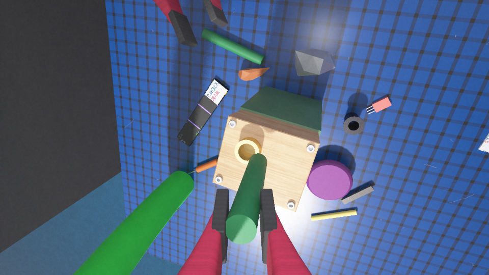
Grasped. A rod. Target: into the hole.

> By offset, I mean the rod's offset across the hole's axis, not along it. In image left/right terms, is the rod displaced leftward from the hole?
No

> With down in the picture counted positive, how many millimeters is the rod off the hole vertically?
3.5 mm

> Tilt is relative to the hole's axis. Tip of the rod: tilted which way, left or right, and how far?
6° to the left

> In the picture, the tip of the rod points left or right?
left
